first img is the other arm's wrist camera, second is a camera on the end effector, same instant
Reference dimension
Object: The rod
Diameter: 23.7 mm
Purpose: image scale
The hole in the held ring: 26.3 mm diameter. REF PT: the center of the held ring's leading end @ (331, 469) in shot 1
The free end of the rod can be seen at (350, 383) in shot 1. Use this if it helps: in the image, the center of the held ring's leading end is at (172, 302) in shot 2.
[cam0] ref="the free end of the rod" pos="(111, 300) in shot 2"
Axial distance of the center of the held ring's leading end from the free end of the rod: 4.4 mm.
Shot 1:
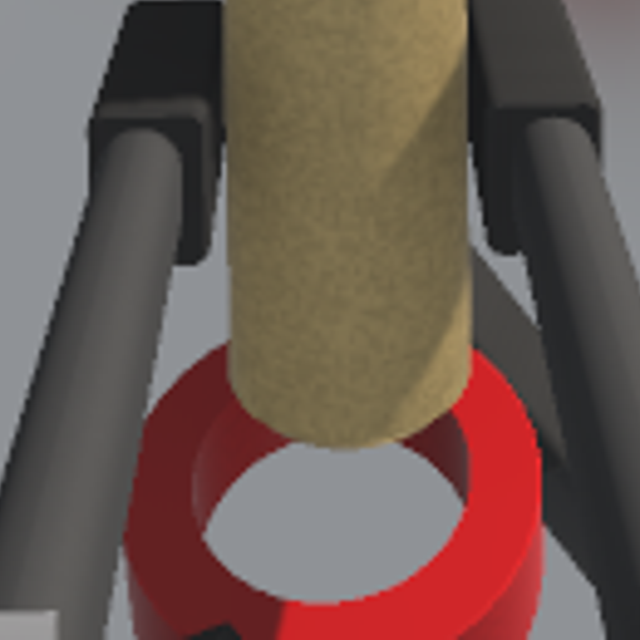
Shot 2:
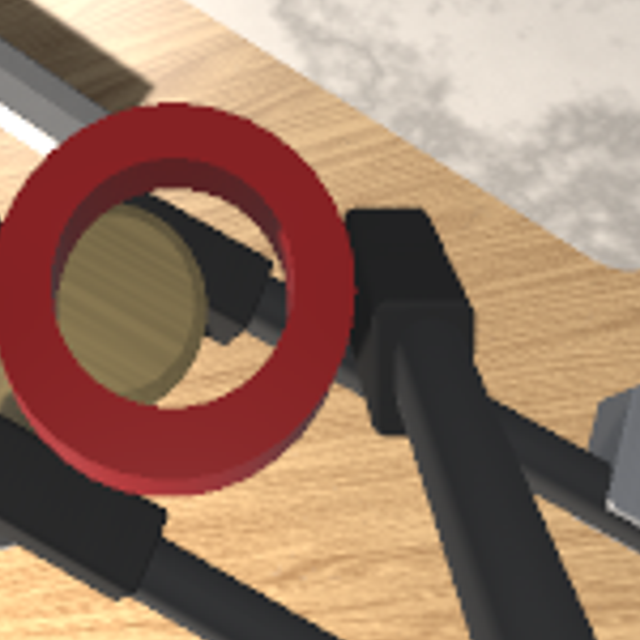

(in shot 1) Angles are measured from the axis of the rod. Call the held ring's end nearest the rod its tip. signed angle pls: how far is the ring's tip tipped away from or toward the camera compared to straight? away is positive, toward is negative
-12°
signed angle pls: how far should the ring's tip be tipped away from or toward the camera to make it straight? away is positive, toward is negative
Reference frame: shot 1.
+12°
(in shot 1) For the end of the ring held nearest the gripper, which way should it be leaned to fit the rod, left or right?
left
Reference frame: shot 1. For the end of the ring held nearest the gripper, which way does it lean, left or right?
right
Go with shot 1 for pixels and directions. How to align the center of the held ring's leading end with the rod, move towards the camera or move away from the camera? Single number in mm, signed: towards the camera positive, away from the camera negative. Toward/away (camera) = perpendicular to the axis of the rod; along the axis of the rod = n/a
-6
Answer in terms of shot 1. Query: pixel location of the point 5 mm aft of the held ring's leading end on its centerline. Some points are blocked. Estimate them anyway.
(334, 511)
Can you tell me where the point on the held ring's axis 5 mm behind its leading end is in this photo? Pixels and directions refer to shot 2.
(172, 289)
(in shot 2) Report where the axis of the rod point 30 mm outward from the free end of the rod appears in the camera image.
(164, 230)
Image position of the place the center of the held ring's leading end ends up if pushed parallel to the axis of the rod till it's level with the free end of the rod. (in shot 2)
(164, 311)
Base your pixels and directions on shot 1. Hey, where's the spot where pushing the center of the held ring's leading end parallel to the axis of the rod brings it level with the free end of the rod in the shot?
(331, 424)
